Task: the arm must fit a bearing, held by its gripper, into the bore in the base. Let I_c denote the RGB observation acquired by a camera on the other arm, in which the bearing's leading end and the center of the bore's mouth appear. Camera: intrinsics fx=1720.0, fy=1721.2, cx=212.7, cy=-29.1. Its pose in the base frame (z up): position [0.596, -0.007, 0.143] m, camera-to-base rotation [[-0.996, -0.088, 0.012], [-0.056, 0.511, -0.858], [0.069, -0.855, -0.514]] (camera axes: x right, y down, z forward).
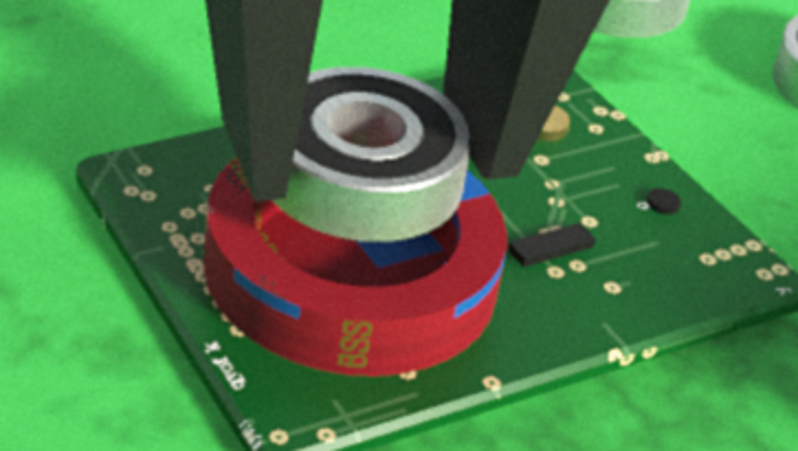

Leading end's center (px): [360, 174]
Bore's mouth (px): [356, 217]
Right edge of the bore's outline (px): [460, 233]
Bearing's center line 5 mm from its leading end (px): [365, 140]
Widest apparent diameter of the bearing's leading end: 205 px
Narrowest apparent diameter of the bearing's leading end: 124 px
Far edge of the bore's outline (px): [365, 155]
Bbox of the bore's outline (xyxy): [253, 153, 460, 287]
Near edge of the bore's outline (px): [347, 285]
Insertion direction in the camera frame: [-0.07, 0.85, 0.51]
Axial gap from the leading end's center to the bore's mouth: 6 mm
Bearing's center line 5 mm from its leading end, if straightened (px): [365, 140]
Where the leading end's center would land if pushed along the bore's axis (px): [354, 217]
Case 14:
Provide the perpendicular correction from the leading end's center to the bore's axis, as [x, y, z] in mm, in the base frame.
[-0.3, 0.0, 0.0]
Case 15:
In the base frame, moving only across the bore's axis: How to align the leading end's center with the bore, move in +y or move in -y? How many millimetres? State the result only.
0 mm
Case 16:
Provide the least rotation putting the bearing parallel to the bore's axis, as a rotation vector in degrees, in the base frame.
[0, 0, 0]
